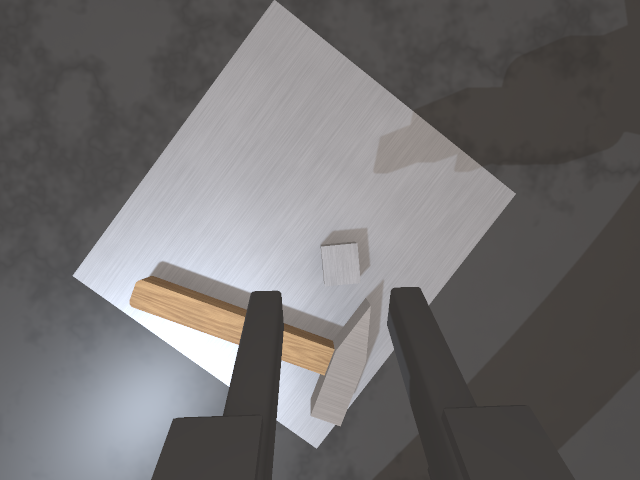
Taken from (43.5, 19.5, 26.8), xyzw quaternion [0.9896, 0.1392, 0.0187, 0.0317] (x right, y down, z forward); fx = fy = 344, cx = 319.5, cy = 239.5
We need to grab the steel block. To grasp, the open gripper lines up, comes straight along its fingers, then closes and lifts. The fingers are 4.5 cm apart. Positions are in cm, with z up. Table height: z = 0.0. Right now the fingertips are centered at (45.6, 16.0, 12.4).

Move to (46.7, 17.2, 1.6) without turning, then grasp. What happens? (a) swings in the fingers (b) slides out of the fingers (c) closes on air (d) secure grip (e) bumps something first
d
